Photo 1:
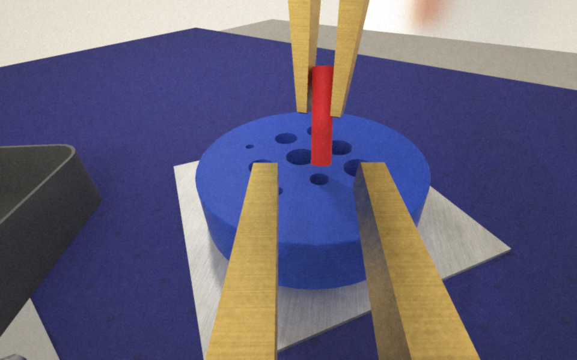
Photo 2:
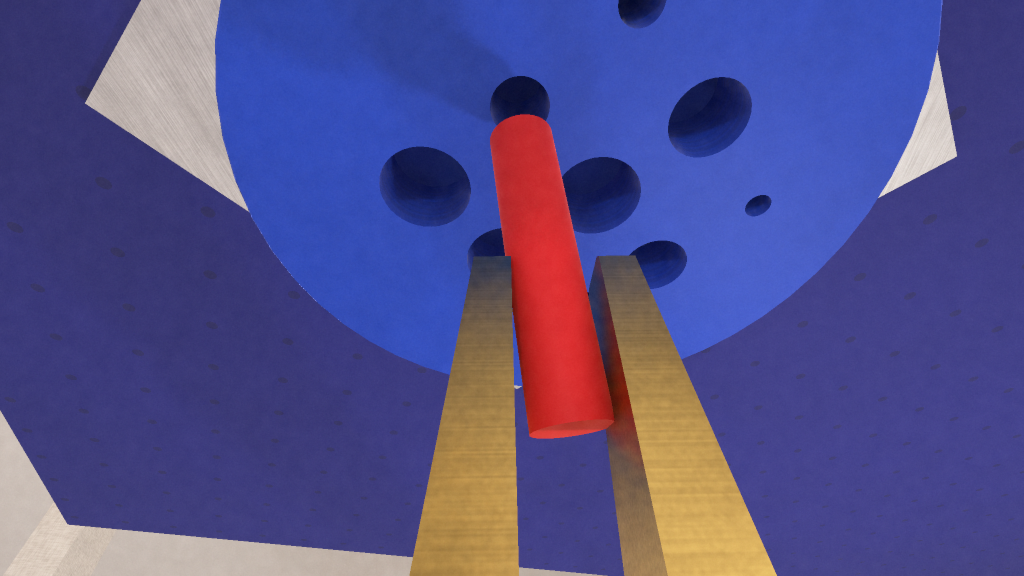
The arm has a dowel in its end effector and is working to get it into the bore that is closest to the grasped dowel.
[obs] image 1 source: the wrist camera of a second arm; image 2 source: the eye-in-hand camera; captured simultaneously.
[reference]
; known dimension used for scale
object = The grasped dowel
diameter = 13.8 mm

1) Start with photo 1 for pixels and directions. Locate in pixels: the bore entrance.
[319, 179]
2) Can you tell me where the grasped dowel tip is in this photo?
[321, 163]
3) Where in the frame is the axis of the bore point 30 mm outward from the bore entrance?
[320, 141]
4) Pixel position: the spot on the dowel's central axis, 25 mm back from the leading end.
[321, 127]
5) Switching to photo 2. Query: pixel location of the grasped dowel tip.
[521, 139]
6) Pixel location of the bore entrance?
[520, 107]
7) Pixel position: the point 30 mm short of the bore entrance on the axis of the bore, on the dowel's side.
[527, 169]
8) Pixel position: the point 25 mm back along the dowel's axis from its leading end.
[537, 233]
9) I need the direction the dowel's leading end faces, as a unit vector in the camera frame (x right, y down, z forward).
[-0.12, -0.88, 0.45]
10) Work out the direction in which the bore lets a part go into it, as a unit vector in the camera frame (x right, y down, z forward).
[-0.03, -0.68, 0.74]
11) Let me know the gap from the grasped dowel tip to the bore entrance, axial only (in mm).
11.0
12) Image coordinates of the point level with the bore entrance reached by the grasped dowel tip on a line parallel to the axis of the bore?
[518, 119]
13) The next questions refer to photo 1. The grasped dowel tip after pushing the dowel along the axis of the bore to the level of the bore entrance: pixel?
[320, 176]
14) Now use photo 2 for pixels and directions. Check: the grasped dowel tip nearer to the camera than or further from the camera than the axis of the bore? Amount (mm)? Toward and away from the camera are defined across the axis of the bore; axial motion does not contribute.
2.7 mm further
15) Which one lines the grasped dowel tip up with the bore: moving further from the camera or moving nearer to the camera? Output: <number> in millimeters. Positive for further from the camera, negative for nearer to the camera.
-2.7
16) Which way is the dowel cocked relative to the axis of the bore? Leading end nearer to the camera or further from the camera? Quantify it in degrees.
20.7° nearer
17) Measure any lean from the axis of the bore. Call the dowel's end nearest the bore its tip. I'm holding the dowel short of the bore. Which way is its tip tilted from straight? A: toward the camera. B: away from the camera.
A
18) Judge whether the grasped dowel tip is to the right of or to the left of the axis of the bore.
Left
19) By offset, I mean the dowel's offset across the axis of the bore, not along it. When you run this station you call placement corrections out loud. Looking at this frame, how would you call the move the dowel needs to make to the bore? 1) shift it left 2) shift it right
2
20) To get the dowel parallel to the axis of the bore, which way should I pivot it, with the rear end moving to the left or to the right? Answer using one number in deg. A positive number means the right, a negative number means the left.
-2.5
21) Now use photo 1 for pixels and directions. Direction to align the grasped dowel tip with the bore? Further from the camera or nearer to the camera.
Nearer
